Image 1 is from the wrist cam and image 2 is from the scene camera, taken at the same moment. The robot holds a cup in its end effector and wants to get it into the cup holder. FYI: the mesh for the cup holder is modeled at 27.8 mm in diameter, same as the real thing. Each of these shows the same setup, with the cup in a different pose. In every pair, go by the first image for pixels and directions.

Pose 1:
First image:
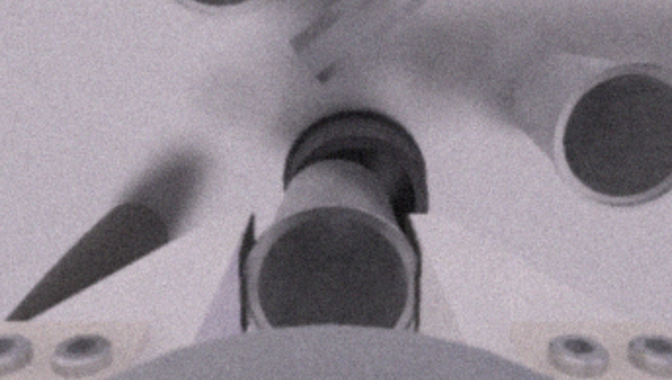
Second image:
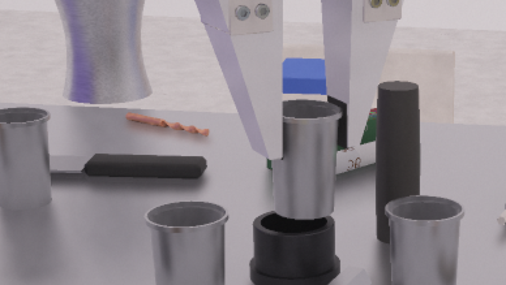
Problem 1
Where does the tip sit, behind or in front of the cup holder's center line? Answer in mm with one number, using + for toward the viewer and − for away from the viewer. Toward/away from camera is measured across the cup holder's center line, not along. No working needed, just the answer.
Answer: -0.3
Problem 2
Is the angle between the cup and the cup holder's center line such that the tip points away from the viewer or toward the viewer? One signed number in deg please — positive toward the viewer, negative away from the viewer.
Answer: -1
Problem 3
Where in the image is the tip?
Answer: [335, 212]
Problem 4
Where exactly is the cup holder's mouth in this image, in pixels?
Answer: [357, 203]
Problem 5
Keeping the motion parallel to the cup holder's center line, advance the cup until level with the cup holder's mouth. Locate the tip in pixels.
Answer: [335, 205]
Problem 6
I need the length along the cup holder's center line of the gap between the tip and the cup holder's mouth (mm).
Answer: 4.4 mm

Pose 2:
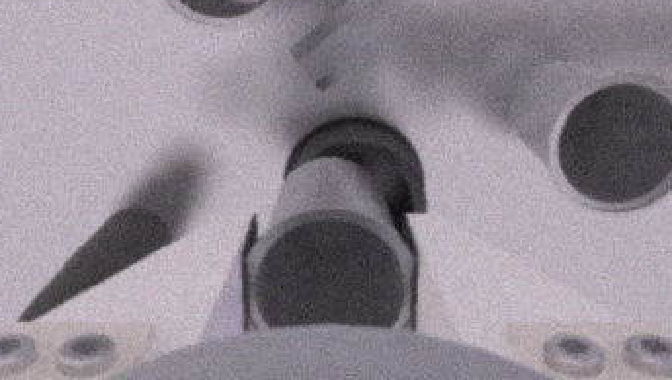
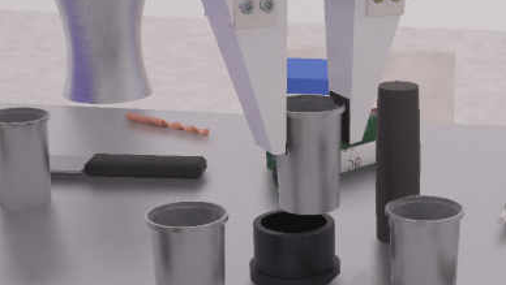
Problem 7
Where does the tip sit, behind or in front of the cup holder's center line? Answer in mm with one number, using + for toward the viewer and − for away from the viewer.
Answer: 2.7
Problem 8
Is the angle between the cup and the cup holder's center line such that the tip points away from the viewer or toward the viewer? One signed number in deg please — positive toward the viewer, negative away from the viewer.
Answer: 0
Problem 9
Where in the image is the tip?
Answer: [330, 209]
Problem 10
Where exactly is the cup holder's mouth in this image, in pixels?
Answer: [356, 208]
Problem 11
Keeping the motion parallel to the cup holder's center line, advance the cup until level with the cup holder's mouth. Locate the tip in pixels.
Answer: [330, 199]
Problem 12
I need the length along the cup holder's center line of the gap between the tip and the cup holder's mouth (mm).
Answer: 7.0 mm

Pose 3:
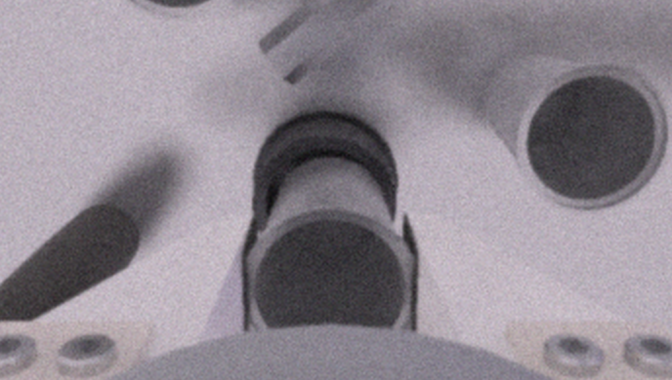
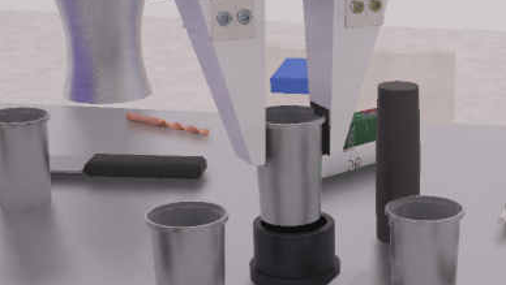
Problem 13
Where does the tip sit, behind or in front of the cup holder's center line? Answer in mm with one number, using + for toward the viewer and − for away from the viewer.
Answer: 0.2
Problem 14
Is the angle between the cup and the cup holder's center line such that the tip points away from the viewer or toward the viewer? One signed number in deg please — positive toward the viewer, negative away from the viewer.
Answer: 0
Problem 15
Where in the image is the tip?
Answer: [330, 209]
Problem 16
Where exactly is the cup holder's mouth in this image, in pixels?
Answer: [324, 206]
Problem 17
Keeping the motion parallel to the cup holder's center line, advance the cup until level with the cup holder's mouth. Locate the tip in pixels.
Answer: [330, 205]
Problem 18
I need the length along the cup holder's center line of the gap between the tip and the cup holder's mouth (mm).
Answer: 3.0 mm

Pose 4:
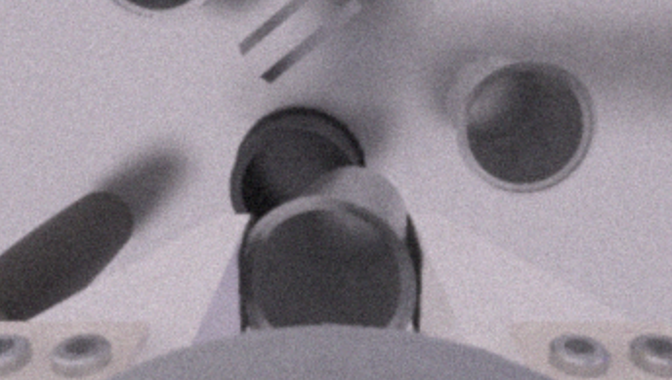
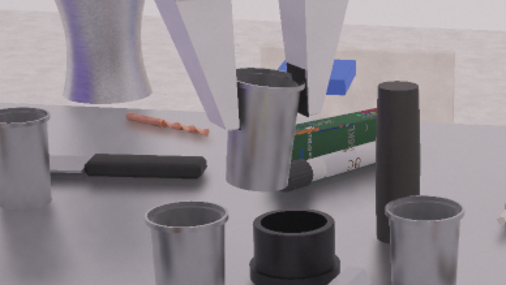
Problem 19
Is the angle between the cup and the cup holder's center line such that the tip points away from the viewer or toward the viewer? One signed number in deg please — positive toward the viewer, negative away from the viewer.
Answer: -2
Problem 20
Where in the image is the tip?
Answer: [352, 219]
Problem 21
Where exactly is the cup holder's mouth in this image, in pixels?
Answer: [293, 190]
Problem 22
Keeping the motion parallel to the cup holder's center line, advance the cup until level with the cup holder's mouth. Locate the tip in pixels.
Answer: [354, 194]
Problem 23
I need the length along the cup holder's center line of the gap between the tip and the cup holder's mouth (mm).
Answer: 20.0 mm

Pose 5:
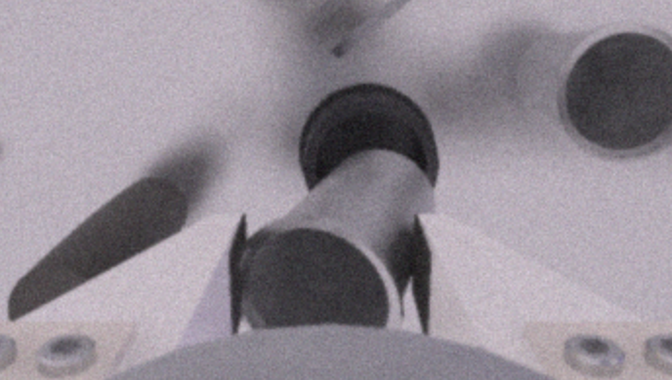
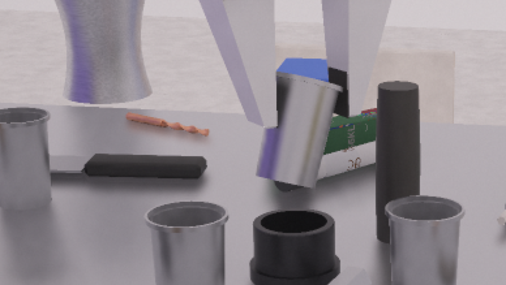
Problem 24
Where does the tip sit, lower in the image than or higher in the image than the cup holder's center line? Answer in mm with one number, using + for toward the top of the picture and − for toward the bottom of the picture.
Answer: -4.6
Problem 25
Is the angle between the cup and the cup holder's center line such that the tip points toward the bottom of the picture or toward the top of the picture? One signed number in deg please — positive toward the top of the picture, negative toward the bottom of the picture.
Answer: 9
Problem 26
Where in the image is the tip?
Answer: [381, 201]
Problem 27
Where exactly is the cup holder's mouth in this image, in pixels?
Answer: [371, 166]
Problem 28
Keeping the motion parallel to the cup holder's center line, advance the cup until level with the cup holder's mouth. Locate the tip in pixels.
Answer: [376, 184]
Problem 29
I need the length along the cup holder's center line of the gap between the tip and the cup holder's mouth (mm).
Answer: 16.3 mm
